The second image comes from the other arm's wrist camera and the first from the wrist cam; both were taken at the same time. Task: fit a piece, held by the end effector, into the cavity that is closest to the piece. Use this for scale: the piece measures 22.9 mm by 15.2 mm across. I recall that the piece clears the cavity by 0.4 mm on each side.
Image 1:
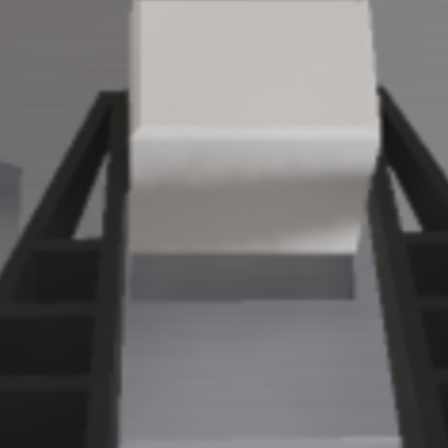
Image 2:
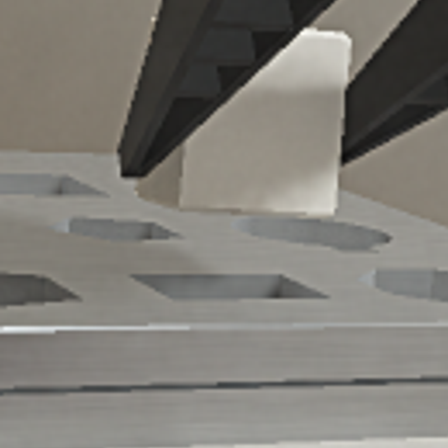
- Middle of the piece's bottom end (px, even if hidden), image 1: [239, 186]
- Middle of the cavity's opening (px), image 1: [241, 228]
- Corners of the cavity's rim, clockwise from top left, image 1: [131, 160], [346, 157], [355, 299], [130, 302]
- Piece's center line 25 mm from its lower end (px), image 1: [253, 61]
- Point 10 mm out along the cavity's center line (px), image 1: [243, 189]
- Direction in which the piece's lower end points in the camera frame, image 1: [-0.04, 0.65, 0.76]
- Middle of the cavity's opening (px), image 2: [229, 286]
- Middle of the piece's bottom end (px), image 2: [233, 209]
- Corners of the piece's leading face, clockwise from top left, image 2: [142, 199], [281, 207], [325, 219], [181, 211]
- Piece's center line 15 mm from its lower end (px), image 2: [243, 98]
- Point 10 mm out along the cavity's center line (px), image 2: [235, 213]
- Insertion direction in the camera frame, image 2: [-0.09, 0.99, 0.10]
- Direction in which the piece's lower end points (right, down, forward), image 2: [-0.09, 0.99, 0.04]
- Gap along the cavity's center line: 10.6 mm
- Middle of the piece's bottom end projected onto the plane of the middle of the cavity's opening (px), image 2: [226, 286]
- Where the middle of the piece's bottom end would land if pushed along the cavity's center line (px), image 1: [237, 227]

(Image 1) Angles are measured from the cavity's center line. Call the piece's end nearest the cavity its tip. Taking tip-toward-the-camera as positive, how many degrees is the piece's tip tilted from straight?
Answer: 3 degrees

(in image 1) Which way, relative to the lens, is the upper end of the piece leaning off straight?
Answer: Away from the lens

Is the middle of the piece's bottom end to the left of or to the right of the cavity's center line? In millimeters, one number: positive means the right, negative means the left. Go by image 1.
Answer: -0.4

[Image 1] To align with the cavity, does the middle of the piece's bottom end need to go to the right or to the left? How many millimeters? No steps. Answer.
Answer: Right, 0.4 mm

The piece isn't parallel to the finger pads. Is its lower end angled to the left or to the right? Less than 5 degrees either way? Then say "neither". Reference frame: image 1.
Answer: neither
